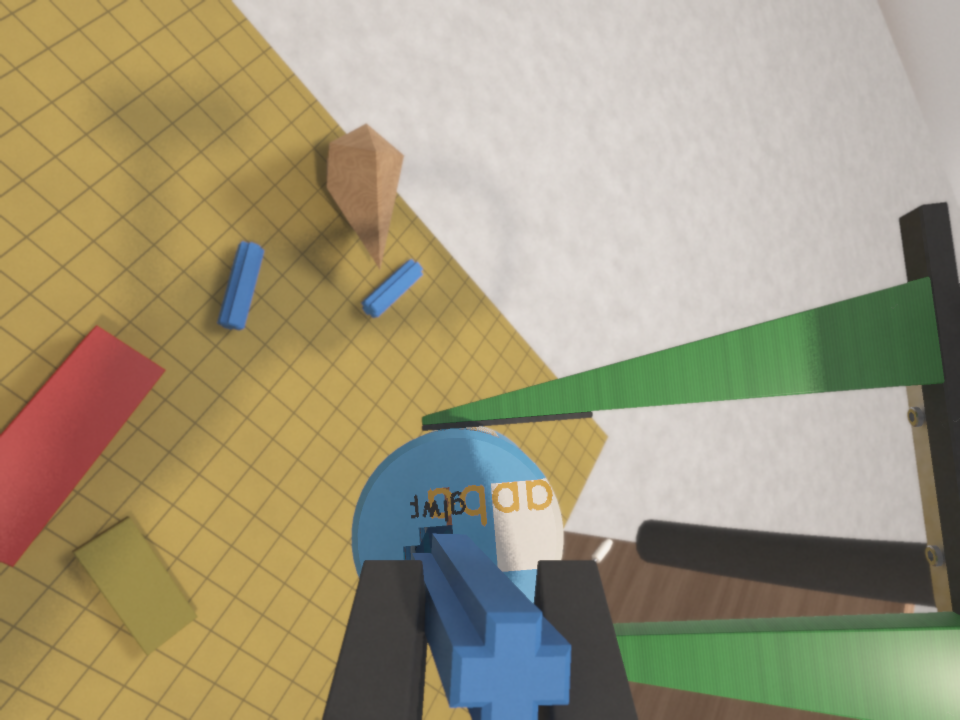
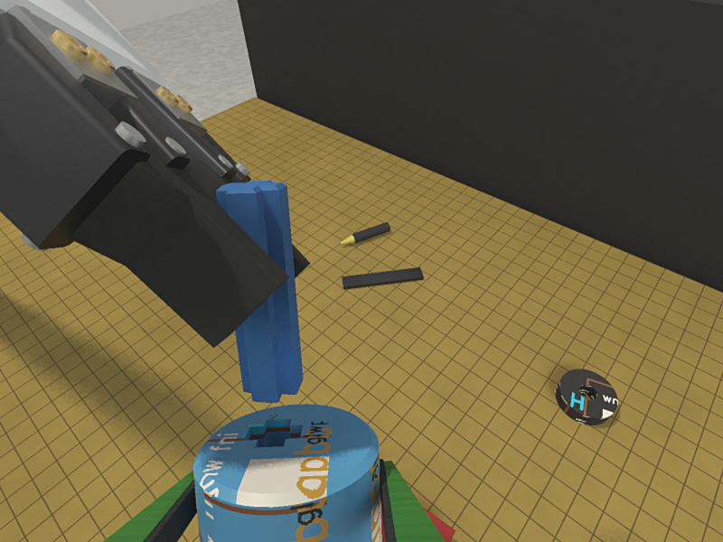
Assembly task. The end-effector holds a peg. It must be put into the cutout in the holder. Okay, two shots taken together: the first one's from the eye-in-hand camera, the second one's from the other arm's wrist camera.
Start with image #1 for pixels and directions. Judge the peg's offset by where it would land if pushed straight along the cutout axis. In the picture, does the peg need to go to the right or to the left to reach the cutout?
It needs to go to the left.
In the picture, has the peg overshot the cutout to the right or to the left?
It has overshot to the right.
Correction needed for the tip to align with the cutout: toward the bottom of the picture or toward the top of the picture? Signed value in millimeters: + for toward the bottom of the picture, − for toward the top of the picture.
1.5
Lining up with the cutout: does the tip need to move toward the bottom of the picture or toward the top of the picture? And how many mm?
down, 1.5 mm
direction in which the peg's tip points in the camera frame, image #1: [-0.20, 0.09, 0.98]
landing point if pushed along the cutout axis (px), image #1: (449, 553)
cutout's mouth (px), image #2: (274, 432)
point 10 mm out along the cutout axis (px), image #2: (272, 397)
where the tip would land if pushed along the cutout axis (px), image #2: (277, 437)
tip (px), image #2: (274, 388)
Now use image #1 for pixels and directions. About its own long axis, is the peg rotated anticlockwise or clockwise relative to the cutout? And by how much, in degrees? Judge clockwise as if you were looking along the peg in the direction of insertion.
clockwise, 8.0°
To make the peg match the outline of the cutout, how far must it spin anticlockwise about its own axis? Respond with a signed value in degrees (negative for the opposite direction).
8.0
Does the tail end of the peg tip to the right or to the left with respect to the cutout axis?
right
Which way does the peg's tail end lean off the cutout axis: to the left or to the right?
right
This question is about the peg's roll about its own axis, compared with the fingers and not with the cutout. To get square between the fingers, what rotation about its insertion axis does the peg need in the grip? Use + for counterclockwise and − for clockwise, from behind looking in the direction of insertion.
3.2°
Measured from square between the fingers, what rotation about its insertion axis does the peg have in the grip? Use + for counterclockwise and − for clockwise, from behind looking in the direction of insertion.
-3.2°
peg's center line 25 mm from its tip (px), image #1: (469, 606)
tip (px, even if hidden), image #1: (446, 569)
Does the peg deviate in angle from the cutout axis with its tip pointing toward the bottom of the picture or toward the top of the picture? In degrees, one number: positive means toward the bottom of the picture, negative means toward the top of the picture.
0.8
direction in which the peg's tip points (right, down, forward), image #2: [0.03, 0.95, 0.32]
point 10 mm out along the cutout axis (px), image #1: (434, 572)
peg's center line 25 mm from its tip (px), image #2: (264, 301)
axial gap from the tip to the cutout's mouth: 13.7 mm
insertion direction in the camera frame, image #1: [0.00, 0.08, 1.00]
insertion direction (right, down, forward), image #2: [0.03, 0.99, 0.13]
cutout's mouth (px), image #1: (438, 560)
